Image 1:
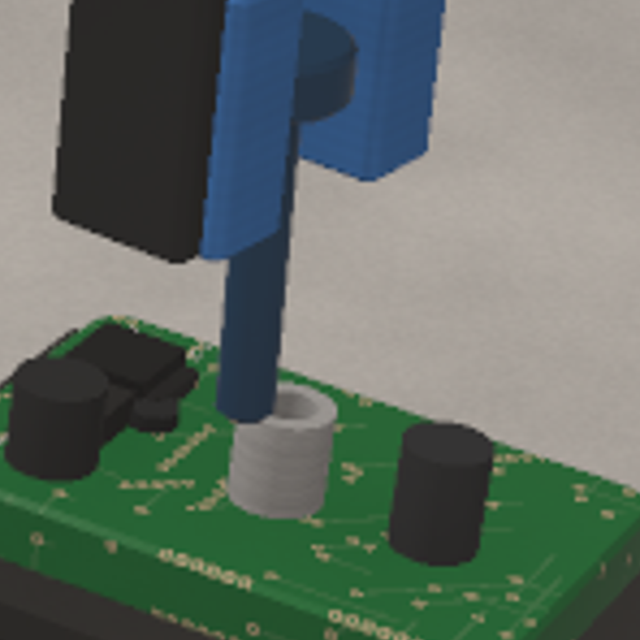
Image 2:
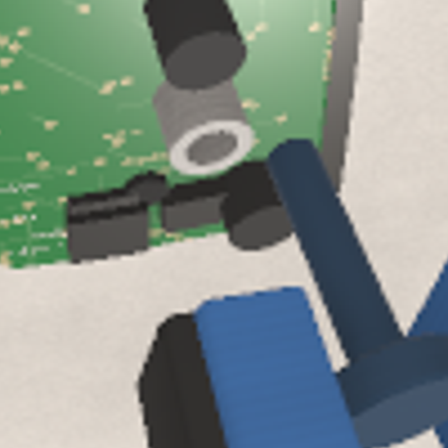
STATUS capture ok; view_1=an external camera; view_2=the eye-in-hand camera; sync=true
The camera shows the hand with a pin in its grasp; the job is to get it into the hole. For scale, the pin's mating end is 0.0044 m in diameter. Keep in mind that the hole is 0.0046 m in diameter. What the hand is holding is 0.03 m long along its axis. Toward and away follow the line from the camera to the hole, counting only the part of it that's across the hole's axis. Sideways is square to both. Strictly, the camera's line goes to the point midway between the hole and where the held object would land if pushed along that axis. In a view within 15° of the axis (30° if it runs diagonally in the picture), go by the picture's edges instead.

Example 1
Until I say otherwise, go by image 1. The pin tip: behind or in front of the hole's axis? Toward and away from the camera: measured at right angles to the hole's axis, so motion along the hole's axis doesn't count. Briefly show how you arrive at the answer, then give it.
Image 1: tip at (244, 414), hole at (288, 405)
Image 2: tip at (288, 149), hole at (211, 148)
Let g be the gap along the axis, d the offset away from image 1's camera, and s the offset to the right in image 1
s ≈ -3.1 mm
In image 1 it looks -1.1 mm out along the axis: 0.89 g + 0.46 d = -1.1
In image 2 it looks 6.0 mm across the axis (right is positive): -0.99 d - 0.17 s = 6.0
Solving: g = 1.6 mm, d = -5.5 mm
Answer: in front

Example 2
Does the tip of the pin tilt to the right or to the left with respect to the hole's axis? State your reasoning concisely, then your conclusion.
Tip at (244, 414)
10 mm back along its center line: (255, 292)
If it were straight, that would be at (261, 293)
The difference has a component of 6.4 px to the left
At about 13.85 px/mm, that's 6.4 / 13.85 = 0.5 mm
Its tail end leans asin(0.5 / 10) = 3° that way, so its tip points to the right
Answer: right

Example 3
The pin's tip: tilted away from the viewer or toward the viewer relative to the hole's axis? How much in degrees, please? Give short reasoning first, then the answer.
Tip at (244, 414)
10 mm back along its center line: (255, 292)
If it were straight, that would be at (261, 293)
The difference has a component of 0.6 px toward the viewer
At about 6.11 px/mm, that's 0.6 / 6.11 = 0.1 mm
Its tail end leans asin(0.1 / 10) = 1° that way, so its tip points away from the viewer
Answer: away, 1 degree
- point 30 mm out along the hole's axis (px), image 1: (341, 38)
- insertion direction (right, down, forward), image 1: [-0.10, 0.90, 0.42]
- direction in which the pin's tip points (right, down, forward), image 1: [-0.05, 0.90, 0.43]
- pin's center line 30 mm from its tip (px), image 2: (403, 413)
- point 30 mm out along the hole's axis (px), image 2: (301, 414)
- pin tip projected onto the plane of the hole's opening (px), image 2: (283, 136)
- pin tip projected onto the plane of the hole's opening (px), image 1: (241, 434)

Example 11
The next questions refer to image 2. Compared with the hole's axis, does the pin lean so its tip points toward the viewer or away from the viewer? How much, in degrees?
toward, 3 degrees

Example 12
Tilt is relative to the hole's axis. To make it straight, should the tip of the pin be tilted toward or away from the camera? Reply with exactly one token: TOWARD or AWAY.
AWAY
